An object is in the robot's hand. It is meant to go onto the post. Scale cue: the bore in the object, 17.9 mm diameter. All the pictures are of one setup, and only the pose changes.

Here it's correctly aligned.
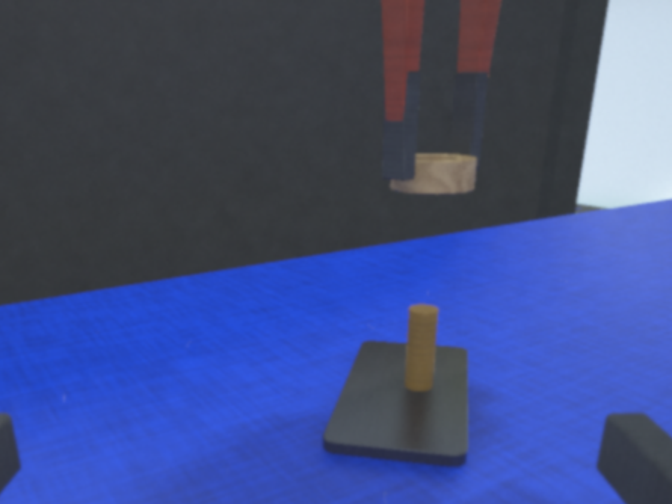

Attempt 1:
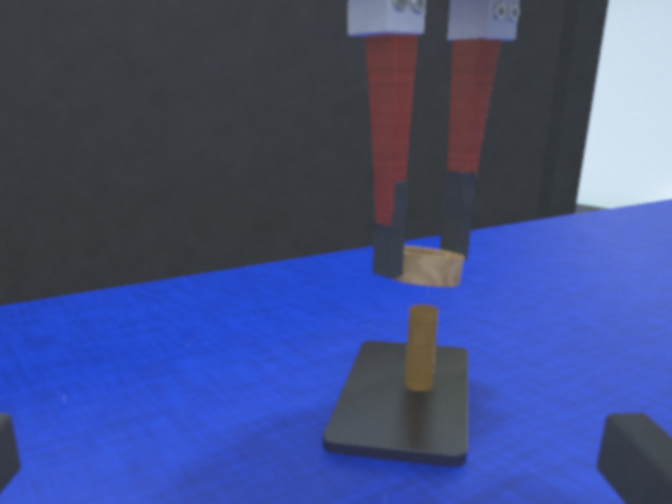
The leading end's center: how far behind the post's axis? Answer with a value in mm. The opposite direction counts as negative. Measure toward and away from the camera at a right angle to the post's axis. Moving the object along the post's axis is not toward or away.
-3
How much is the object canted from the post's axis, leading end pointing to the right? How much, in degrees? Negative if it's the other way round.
-6
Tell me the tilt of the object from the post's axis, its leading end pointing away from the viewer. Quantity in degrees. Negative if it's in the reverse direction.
-7
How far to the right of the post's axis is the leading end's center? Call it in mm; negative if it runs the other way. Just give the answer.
-2
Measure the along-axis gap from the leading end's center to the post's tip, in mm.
13

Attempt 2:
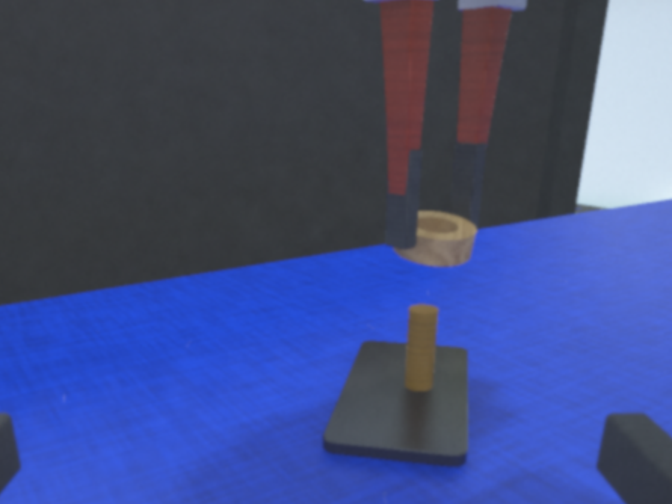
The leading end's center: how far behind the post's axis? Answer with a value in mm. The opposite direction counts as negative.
3
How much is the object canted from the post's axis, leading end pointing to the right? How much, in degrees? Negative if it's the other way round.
-6
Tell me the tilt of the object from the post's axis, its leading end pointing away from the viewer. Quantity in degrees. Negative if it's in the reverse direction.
9
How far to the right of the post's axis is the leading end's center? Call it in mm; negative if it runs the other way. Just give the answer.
2
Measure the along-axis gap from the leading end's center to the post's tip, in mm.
24

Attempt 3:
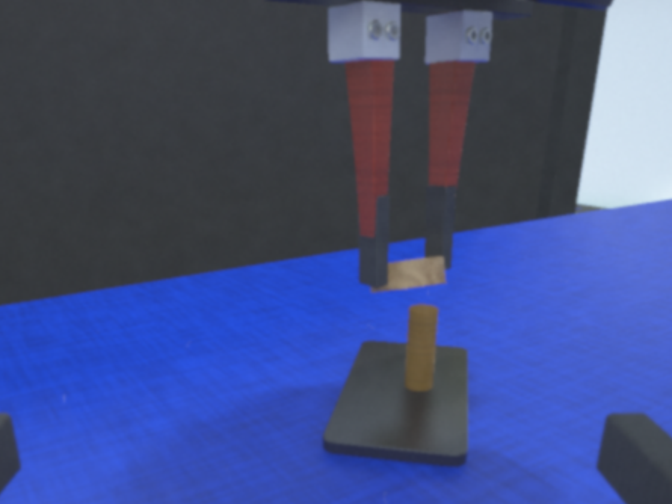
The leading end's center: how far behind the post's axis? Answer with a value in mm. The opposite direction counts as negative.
6
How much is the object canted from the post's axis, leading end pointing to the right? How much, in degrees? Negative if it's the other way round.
10
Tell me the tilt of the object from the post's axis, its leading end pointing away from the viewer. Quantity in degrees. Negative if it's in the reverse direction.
-16
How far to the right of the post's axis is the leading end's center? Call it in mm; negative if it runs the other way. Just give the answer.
-7
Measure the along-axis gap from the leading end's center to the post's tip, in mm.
7

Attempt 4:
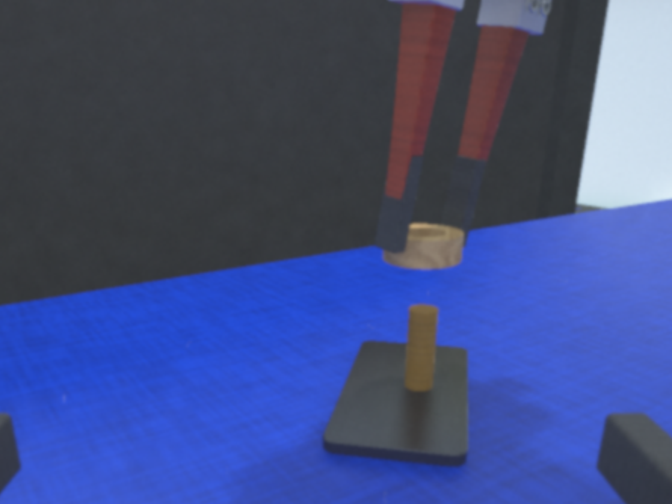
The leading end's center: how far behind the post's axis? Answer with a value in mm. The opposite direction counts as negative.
2
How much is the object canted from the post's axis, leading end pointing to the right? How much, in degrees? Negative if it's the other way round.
0
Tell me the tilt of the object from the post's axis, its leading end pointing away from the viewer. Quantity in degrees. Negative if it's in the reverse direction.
0
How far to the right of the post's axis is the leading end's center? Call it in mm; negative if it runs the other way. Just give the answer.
-2
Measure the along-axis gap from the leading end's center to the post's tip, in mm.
20

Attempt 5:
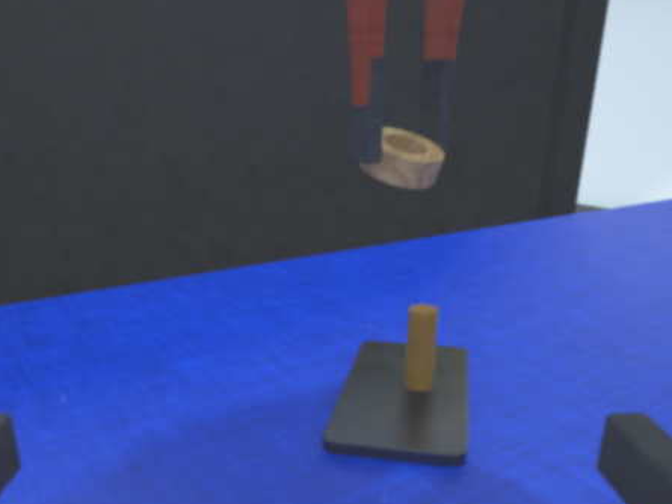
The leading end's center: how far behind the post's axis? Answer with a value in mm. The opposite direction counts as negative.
10
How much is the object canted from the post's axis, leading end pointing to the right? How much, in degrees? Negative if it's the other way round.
-16
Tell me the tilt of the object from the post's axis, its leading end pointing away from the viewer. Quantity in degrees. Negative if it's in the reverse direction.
14
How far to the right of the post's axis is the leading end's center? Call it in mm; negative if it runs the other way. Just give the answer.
-14
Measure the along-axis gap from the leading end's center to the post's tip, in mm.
54

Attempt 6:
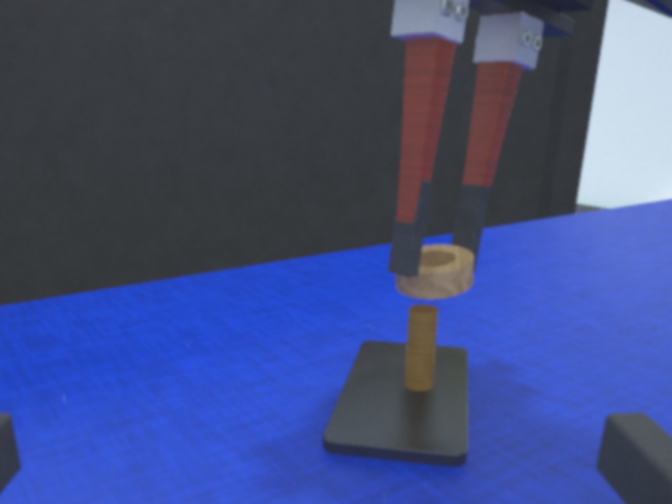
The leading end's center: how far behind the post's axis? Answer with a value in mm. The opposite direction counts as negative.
4
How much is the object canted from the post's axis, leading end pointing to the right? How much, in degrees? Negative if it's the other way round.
5
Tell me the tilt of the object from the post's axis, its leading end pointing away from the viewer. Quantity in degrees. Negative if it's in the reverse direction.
8
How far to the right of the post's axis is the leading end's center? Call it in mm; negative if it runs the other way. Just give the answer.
4
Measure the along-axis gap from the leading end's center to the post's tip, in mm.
10
